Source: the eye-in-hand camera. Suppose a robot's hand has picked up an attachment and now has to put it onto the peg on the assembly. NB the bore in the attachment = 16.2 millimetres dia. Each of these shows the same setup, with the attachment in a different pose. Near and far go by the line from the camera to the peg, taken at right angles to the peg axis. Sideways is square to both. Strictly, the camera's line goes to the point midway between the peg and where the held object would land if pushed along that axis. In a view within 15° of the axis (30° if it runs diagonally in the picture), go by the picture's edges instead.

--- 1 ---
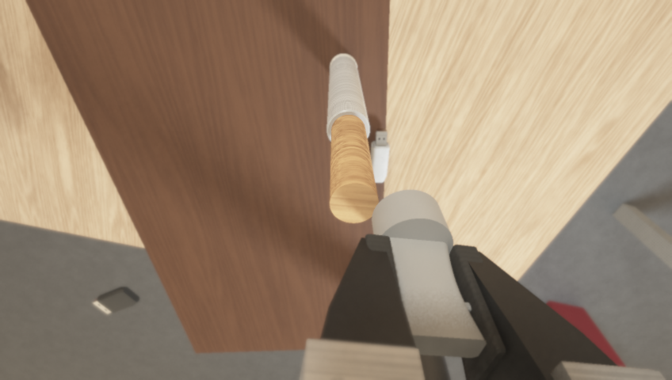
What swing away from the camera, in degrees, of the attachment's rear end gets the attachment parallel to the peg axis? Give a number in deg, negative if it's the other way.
0
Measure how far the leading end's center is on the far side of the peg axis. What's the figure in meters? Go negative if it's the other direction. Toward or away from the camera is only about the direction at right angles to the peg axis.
0.0075
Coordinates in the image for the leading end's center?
(405, 217)
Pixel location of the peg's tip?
(354, 203)

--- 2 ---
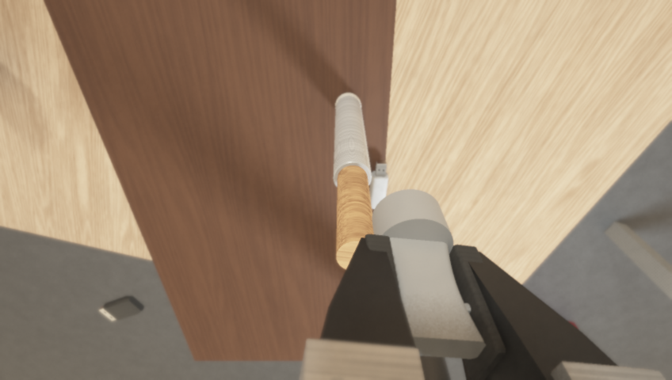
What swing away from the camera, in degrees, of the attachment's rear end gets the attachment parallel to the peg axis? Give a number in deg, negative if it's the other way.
-2
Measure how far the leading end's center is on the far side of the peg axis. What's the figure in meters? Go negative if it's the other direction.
-0.0200
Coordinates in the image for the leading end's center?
(406, 216)
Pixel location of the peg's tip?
(357, 256)

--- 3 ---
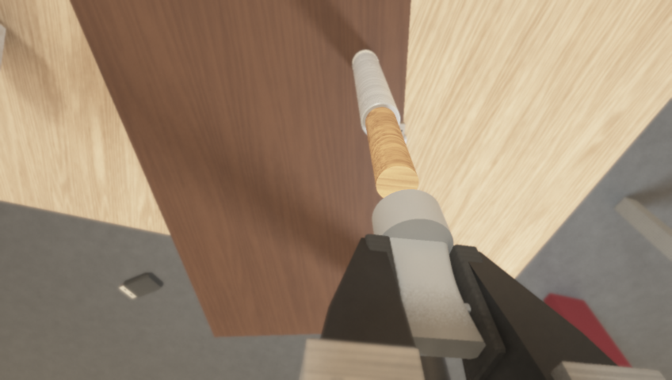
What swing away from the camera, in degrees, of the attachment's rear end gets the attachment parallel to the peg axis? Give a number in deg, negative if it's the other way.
0
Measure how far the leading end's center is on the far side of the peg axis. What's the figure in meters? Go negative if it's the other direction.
0.0000
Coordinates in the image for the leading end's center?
(406, 216)
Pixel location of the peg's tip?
(397, 184)

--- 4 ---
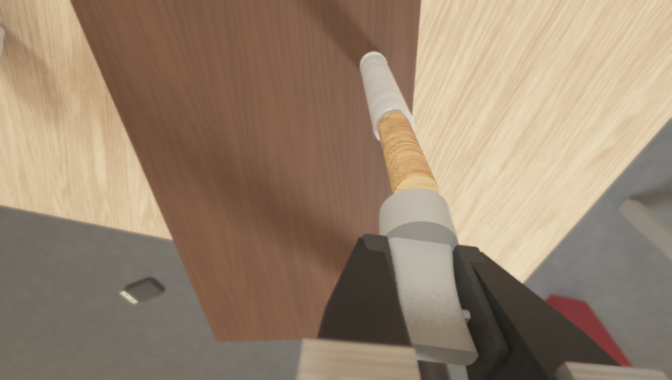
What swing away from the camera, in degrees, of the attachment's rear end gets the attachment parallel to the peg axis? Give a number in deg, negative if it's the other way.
-3
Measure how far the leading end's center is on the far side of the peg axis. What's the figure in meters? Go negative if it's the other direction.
-0.0017
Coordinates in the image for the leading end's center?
(413, 214)
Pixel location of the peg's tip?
(416, 195)

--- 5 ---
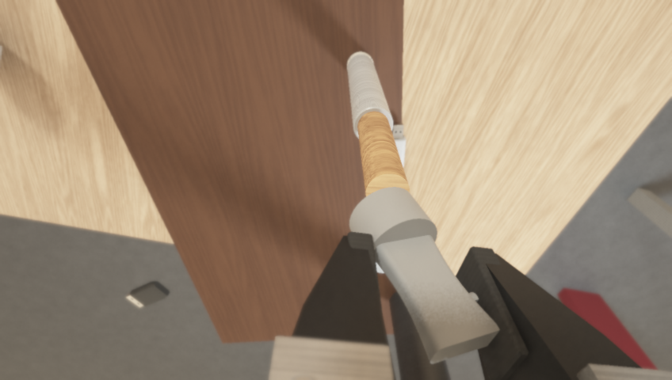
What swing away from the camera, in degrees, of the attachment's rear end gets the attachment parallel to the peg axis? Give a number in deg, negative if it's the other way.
-10
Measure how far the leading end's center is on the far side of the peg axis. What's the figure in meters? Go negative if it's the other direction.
-0.0031
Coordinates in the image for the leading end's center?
(381, 214)
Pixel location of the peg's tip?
(387, 192)

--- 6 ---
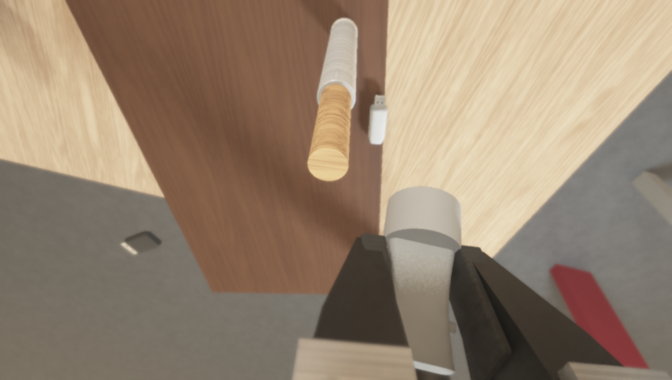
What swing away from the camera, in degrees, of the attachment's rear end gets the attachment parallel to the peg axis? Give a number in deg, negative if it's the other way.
-12
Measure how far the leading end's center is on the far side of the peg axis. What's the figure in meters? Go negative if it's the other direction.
-0.0023
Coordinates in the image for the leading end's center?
(423, 207)
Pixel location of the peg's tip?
(327, 165)

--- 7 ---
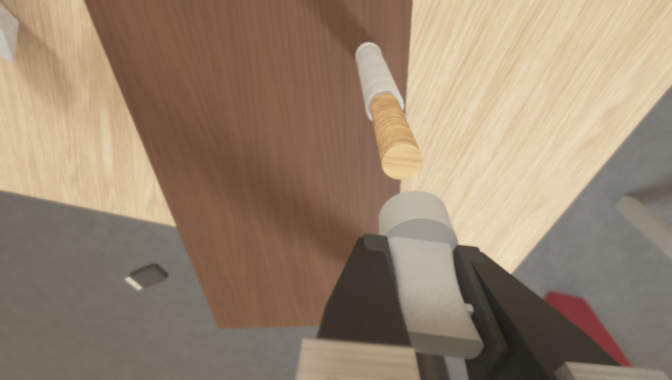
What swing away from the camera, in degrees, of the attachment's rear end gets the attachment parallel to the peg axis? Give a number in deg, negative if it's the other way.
3
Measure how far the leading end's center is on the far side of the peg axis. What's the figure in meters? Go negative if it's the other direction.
0.0034
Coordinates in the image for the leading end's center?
(412, 218)
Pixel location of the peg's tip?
(402, 162)

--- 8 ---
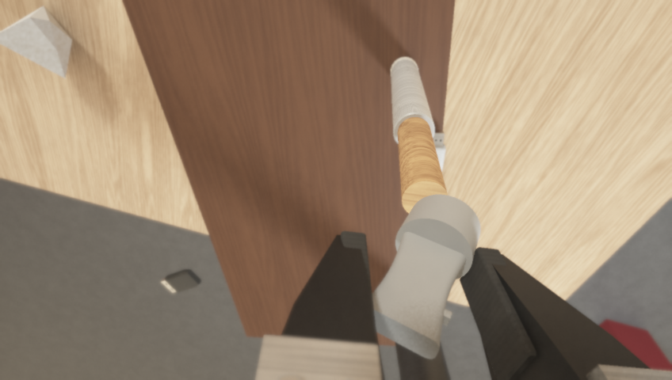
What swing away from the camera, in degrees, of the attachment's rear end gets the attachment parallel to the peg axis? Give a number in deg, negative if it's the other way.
9
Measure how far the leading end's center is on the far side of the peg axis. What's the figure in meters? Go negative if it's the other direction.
0.0024
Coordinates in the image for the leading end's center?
(443, 224)
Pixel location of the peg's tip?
(424, 200)
